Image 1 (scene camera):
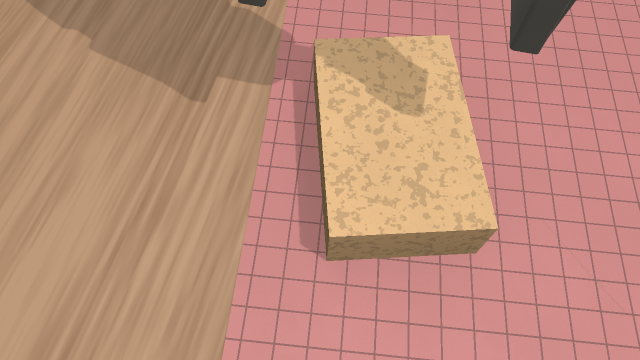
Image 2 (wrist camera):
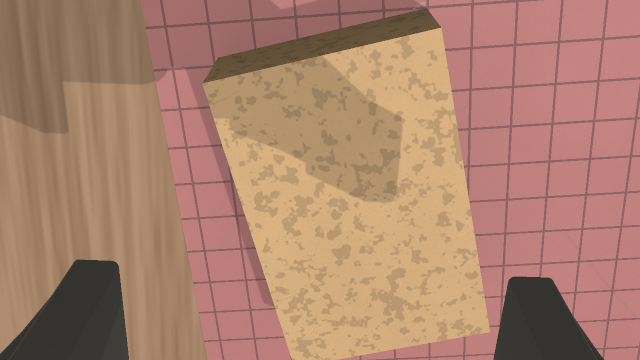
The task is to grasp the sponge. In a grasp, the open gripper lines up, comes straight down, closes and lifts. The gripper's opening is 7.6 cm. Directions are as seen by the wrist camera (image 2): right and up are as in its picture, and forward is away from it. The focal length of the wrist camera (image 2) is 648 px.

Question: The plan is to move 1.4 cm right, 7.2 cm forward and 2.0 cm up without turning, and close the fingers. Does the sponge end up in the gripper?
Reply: Yes

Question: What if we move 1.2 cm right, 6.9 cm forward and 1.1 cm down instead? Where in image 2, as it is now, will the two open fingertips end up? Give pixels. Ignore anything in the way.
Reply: [229, 303] and [474, 312]

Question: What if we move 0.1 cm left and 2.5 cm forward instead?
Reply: [150, 291] and [463, 303]

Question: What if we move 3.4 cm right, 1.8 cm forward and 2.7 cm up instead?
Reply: [293, 181] and [622, 194]
